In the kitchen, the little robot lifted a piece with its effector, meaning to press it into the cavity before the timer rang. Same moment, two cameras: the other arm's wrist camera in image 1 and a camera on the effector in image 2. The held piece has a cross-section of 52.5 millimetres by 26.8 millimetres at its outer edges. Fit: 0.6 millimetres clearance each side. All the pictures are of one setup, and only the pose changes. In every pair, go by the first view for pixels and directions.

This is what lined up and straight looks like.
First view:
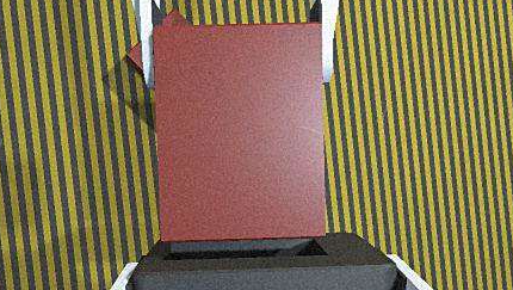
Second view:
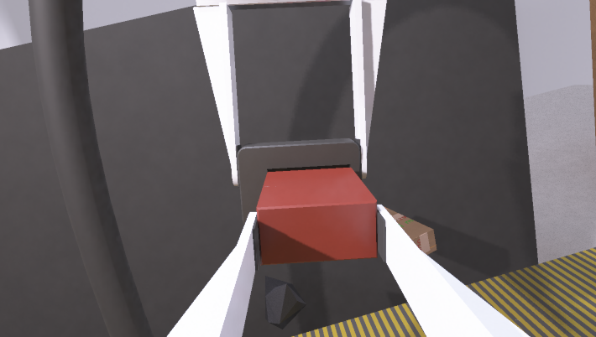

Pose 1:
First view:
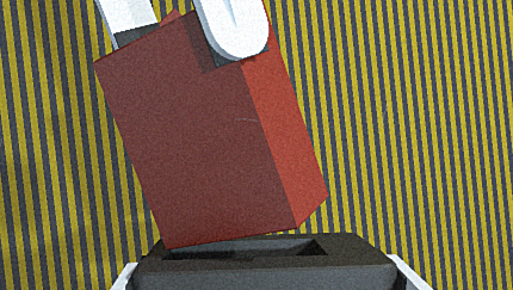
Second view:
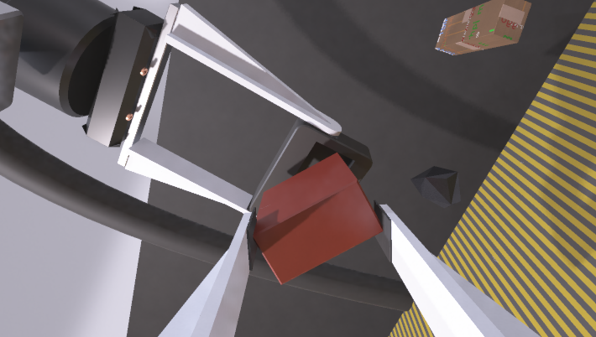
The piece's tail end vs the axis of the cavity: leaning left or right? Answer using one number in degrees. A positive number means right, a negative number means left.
-18

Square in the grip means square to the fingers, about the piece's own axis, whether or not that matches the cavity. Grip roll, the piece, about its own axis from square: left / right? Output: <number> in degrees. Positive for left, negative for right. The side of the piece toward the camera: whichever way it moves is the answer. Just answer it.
-26

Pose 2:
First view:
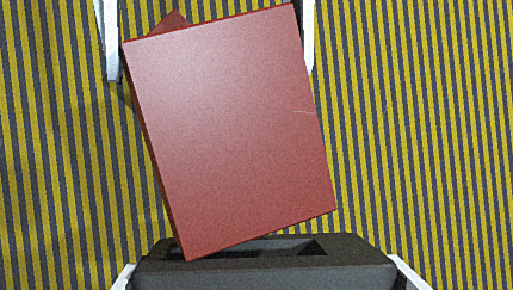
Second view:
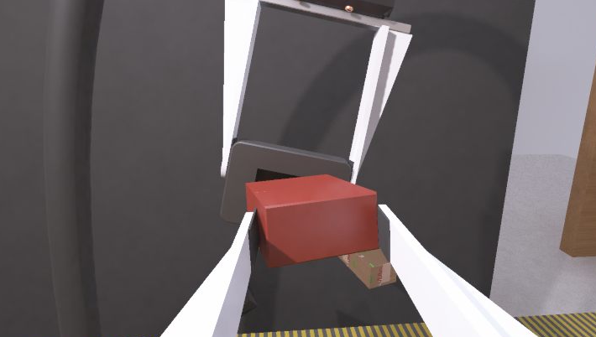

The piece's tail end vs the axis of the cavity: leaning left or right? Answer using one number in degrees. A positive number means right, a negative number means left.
-13

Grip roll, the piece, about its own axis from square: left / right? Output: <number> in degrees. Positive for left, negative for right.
-1

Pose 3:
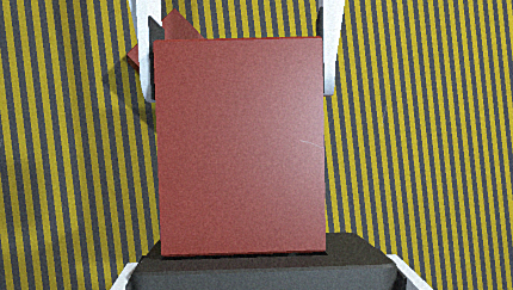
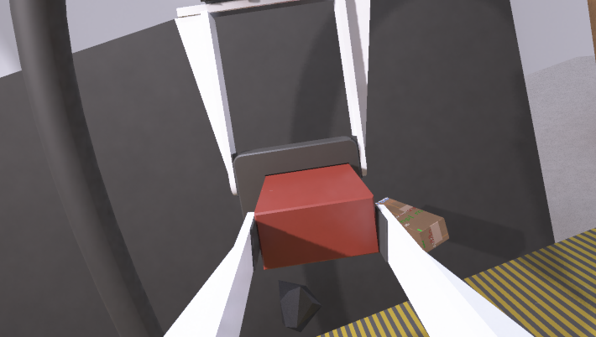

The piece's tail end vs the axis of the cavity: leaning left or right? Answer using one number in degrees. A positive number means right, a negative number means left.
0

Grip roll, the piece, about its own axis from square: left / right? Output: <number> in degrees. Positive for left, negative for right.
-5

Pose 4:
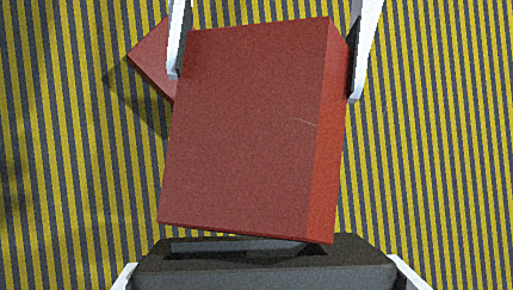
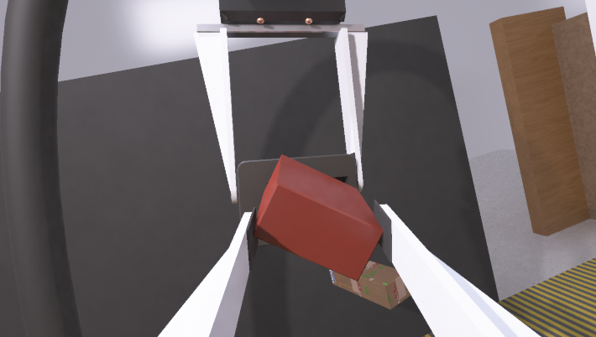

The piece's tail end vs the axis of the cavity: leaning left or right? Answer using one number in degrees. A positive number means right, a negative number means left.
9

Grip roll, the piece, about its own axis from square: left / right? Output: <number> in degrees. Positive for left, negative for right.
28
